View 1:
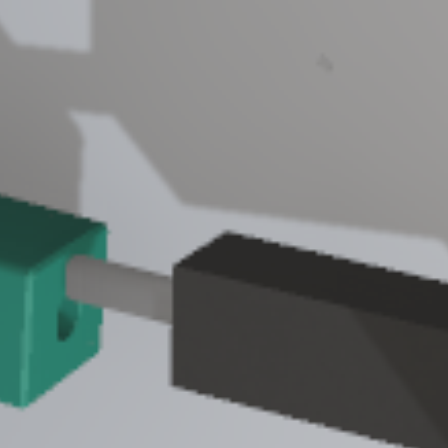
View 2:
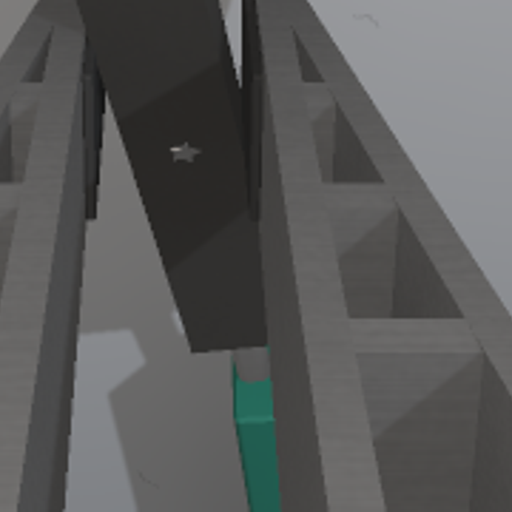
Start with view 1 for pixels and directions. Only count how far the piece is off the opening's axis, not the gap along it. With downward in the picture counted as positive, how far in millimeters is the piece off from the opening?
-3.1 mm
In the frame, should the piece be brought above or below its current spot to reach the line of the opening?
Below
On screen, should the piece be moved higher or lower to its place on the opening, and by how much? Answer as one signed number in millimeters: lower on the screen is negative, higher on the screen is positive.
-3.1 mm
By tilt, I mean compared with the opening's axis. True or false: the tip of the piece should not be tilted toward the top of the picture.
False
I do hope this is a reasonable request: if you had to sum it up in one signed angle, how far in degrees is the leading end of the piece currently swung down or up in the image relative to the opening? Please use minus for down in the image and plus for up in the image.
-2°
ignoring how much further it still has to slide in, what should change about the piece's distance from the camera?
make it farther
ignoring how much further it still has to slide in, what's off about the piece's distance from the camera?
it's too close
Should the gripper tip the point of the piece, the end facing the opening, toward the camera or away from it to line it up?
Toward the camera
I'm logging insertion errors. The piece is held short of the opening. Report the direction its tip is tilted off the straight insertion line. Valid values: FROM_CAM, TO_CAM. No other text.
FROM_CAM
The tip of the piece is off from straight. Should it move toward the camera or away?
toward
